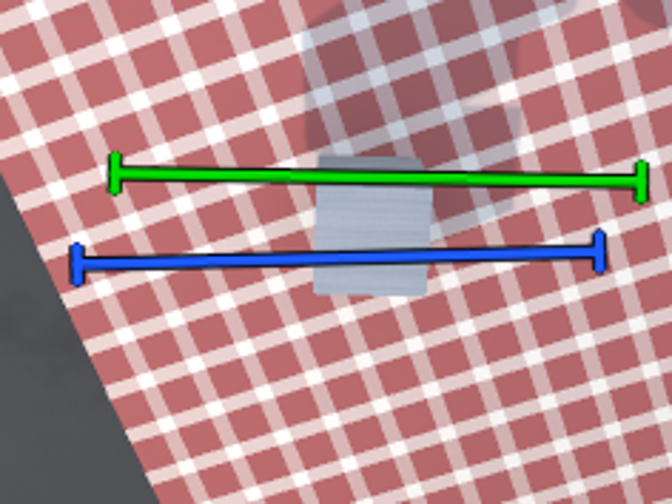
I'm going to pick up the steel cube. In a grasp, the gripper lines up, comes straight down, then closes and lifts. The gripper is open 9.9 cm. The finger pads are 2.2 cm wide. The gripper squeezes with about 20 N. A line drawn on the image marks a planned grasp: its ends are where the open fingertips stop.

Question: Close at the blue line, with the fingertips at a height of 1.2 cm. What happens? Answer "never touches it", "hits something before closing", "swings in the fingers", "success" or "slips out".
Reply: success
